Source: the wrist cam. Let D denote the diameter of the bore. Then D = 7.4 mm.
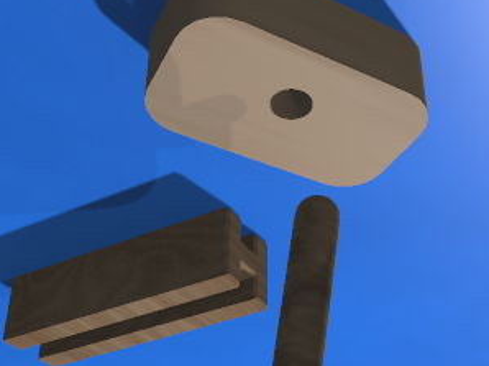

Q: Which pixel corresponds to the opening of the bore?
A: (291, 104)
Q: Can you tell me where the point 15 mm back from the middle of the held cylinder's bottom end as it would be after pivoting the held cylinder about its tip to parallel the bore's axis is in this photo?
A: (323, 286)
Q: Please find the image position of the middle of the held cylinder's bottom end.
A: (319, 199)
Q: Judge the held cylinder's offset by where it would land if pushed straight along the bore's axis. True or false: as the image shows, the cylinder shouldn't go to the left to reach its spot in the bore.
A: False
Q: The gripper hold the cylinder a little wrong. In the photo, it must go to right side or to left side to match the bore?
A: Left side
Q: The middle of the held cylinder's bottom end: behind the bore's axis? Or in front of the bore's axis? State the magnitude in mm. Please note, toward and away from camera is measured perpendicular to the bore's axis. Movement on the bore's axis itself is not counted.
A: 6.6 mm in front
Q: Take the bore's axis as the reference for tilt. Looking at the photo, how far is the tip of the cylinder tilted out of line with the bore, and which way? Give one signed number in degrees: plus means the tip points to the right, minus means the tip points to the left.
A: 8.1°
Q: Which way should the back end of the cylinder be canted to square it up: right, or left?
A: It should be canted right.
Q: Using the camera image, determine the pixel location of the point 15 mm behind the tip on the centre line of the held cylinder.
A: (307, 287)
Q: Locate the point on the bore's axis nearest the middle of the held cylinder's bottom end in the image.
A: (293, 225)
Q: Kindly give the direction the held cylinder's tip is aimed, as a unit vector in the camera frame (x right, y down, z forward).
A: [0.11, -0.89, 0.44]
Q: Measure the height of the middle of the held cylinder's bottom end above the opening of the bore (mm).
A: 24.9
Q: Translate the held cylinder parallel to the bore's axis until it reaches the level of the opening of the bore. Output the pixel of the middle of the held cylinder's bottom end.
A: (315, 75)
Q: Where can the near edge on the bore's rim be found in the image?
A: (290, 88)
